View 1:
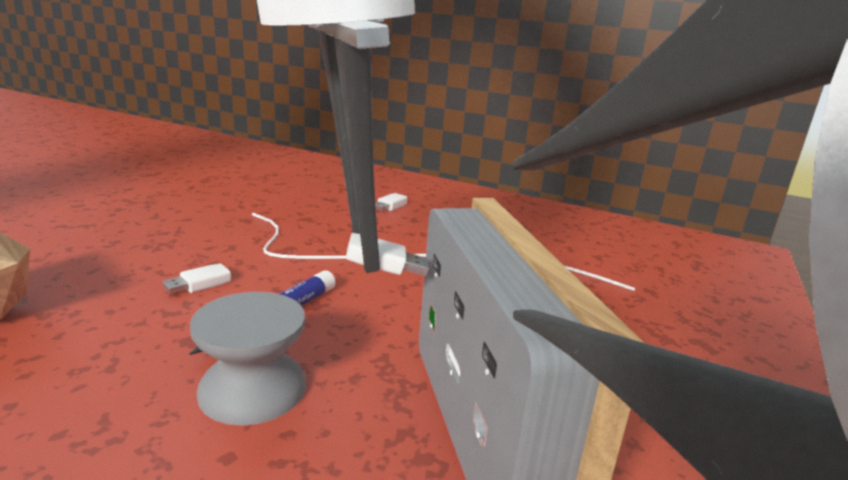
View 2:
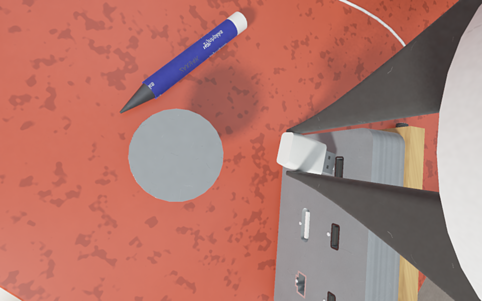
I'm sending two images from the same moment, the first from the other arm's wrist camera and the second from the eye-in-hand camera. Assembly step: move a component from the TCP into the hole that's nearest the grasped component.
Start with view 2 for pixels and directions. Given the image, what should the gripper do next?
Swing the component's rear end 8.8° toward the bottom of the picture and 14.2° further from the camera, pivoting on its tip. Move the component 0.002 m toward the bottom of the picture and 0.002 m nearer to the camera. Then slide it straight in.
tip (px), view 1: (426, 267)
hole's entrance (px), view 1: (436, 265)
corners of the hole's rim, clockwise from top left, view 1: (434, 255), (440, 266), (439, 275), (433, 264)
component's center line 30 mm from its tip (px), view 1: (366, 250)
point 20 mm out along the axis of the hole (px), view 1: (395, 266)
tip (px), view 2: (330, 164)
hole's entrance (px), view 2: (338, 168)
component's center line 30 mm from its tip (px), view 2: (296, 152)
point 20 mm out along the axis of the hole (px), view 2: (310, 166)
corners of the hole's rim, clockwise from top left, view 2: (336, 158), (342, 158), (341, 179), (335, 179)
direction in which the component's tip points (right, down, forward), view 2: [0.78, 0.23, 0.58]
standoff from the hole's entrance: 0.004 m
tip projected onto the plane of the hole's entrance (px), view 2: (336, 164)
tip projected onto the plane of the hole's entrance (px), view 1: (435, 266)

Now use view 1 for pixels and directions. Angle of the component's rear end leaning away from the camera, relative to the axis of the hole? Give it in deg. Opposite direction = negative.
1.4

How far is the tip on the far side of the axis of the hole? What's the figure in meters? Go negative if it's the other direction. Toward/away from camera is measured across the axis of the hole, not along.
0.003

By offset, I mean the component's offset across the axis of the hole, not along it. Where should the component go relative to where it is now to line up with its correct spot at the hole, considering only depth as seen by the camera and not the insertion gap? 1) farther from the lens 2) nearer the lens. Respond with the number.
2
